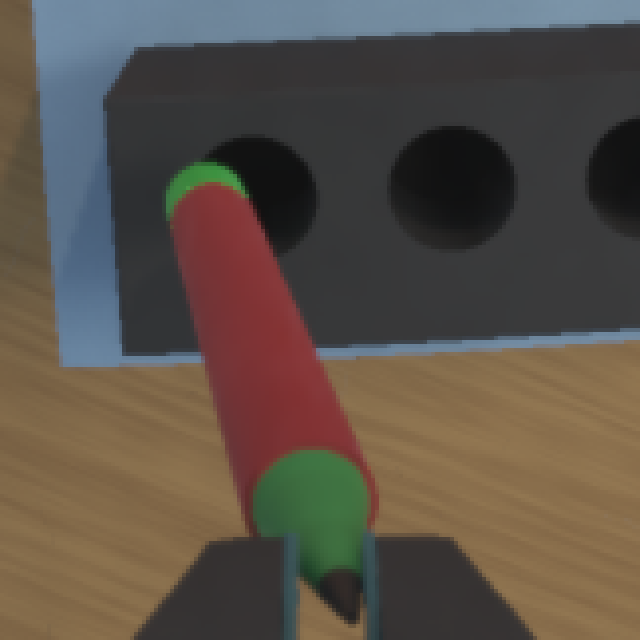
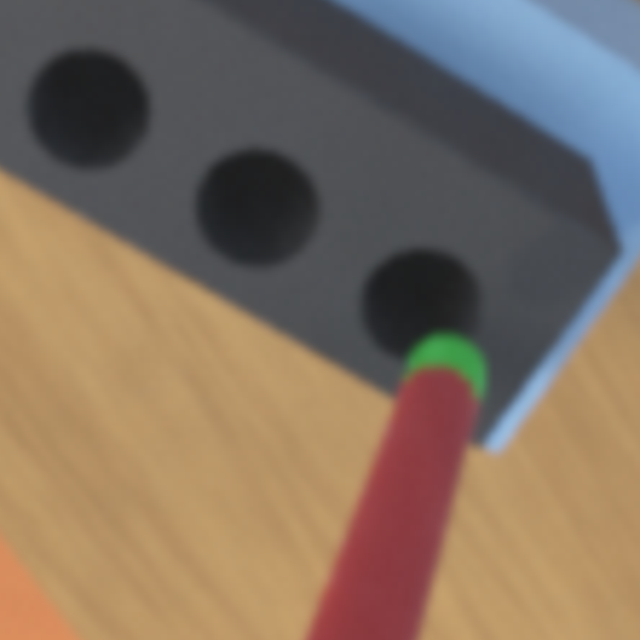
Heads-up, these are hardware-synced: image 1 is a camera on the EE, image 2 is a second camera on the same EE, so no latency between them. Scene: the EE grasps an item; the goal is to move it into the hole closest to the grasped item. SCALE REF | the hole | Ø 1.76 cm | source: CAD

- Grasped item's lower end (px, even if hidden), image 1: [205, 200]
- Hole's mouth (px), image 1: [253, 199]
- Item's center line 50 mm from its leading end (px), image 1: [240, 304]
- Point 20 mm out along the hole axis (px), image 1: [247, 235]
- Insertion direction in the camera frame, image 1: [-0.01, -0.12, 0.99]
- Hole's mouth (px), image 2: [421, 306]
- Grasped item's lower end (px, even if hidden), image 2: [447, 370]
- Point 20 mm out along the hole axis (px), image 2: [422, 362]
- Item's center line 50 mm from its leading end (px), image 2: [401, 518]
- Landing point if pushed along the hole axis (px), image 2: [446, 341]
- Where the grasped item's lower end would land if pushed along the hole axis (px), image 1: [210, 182]

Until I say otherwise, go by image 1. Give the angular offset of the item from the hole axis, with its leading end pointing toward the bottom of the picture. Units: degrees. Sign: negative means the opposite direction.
1

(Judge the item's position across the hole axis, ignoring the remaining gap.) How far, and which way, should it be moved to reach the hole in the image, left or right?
5.9 mm right

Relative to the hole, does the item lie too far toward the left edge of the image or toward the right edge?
It lies too far toward the left edge.

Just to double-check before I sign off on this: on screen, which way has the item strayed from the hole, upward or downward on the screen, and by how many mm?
Upward, 2.3 mm

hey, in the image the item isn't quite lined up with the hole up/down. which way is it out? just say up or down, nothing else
up
